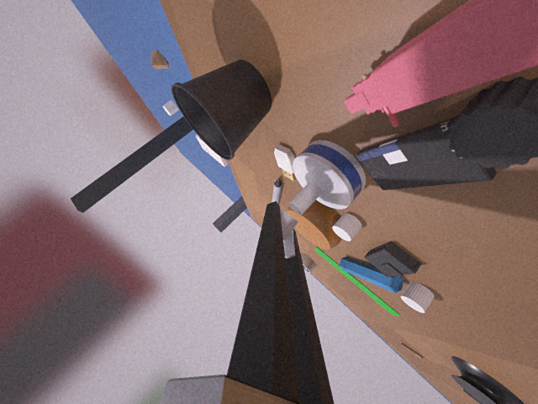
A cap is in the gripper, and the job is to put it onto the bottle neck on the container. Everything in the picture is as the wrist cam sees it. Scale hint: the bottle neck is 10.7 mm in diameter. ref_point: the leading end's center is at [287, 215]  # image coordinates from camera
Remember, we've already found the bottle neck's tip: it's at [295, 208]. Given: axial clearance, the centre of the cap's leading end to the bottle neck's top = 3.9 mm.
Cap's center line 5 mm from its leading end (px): [282, 221]
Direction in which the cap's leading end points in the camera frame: [0.59, -0.79, 0.15]
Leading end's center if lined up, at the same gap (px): [291, 213]
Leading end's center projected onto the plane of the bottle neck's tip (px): [291, 211]

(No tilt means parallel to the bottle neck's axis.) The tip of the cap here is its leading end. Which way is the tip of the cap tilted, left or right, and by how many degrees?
Left, 8 degrees

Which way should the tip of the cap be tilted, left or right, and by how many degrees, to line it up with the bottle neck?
Right, 8 degrees

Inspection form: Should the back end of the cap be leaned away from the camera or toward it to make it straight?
The back end should be leaned 8° toward the camera.

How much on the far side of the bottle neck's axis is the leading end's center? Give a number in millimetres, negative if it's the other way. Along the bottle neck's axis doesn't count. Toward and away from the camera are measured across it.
+9.7

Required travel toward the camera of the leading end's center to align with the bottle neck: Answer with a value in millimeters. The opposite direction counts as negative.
+9.7
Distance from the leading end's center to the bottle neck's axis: 9.7 mm
